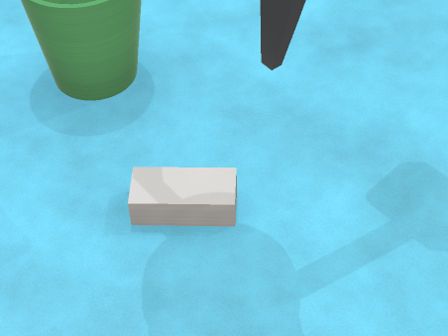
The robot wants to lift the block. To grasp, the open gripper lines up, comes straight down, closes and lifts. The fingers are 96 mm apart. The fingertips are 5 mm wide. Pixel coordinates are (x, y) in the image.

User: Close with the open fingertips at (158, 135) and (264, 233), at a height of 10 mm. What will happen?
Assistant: It slips out as the fingers close.
